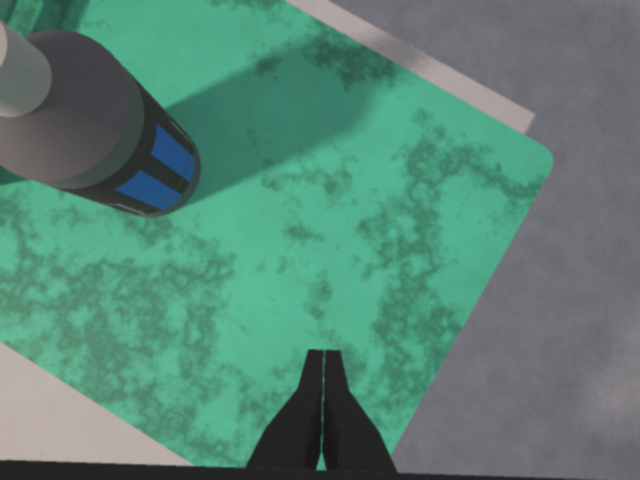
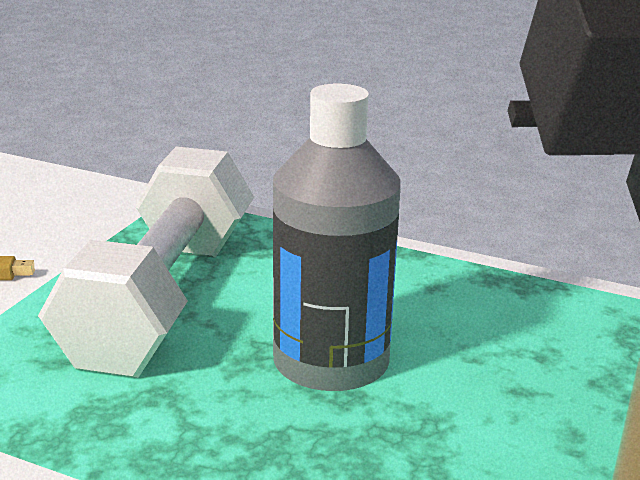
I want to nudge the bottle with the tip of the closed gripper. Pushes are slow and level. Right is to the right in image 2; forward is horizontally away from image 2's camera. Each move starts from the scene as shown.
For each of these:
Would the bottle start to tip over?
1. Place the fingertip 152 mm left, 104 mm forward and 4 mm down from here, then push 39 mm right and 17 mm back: Yes
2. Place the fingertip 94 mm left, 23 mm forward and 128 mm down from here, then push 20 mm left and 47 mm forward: No
